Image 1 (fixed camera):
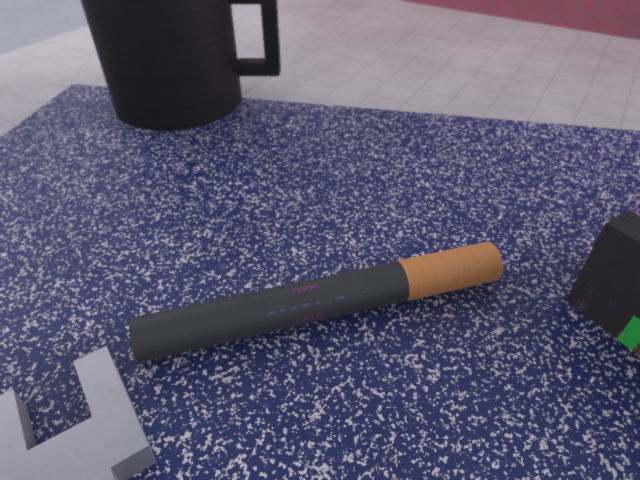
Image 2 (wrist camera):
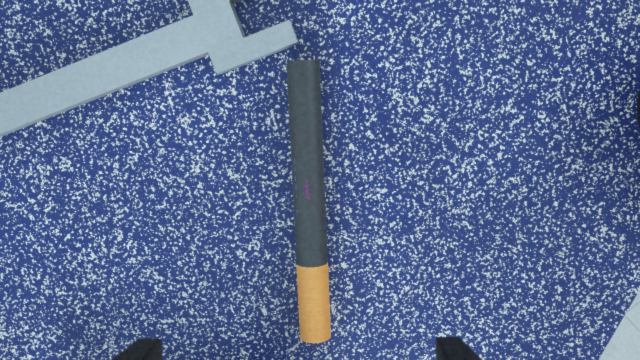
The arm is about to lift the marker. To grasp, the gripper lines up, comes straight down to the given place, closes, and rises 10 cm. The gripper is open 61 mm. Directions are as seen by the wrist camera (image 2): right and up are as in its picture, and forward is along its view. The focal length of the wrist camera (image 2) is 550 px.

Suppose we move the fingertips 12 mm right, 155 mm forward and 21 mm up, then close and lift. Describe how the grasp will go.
It's held firmly, and lifts cleanly.

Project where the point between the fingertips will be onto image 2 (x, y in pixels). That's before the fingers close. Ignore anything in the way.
[333, 211]

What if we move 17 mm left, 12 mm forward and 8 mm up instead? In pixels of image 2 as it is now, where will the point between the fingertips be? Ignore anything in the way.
[230, 299]

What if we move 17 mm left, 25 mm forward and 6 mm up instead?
[239, 298]
